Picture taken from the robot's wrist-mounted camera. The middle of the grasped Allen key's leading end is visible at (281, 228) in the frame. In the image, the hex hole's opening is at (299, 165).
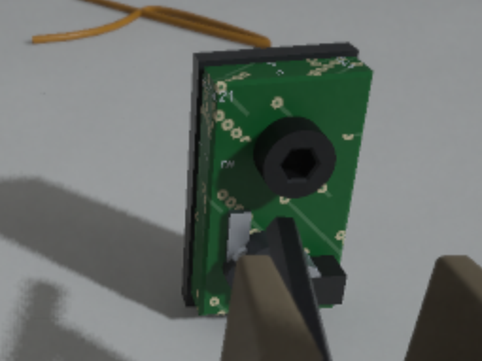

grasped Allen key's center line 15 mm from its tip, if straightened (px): (310, 277)
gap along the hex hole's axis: 12.5 mm
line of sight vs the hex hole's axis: 28°
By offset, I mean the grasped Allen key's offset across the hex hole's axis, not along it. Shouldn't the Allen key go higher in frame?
Yes
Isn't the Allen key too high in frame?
No
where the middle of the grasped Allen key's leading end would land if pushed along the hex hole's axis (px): (261, 195)
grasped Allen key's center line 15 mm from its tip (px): (292, 277)
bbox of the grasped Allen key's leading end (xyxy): [265, 215, 298, 242]
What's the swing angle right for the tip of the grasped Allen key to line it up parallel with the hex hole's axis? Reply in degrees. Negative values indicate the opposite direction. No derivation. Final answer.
-9
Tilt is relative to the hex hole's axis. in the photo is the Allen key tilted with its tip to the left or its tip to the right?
right
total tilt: 9°
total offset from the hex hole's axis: 7.4 mm
